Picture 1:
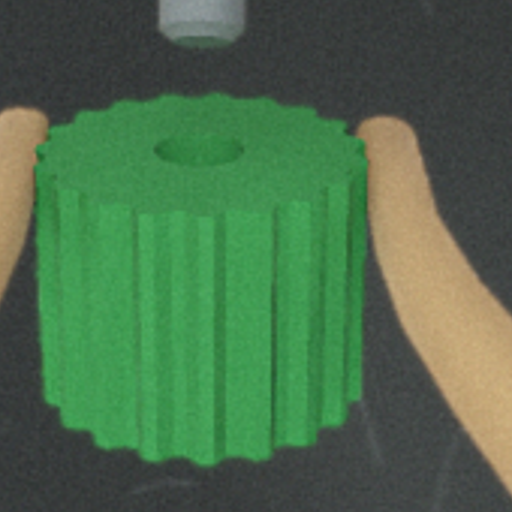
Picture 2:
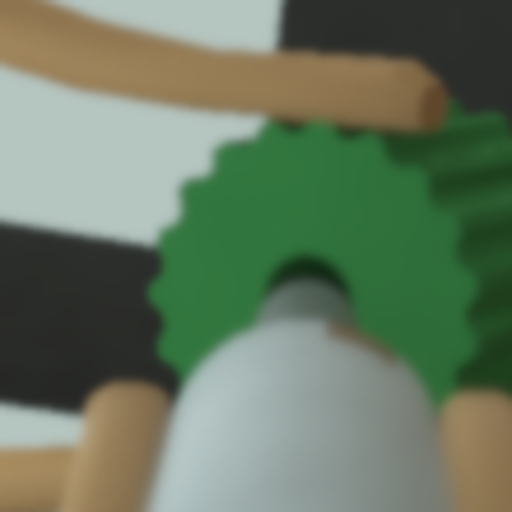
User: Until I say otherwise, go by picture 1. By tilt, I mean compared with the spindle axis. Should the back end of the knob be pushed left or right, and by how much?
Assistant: Left, 2°
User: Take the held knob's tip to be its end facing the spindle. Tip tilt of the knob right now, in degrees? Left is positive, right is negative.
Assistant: +2°
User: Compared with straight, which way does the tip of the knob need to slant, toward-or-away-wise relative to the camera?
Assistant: Away from the camera
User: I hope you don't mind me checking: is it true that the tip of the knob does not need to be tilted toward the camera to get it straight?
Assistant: Yes
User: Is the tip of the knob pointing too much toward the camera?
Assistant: Yes
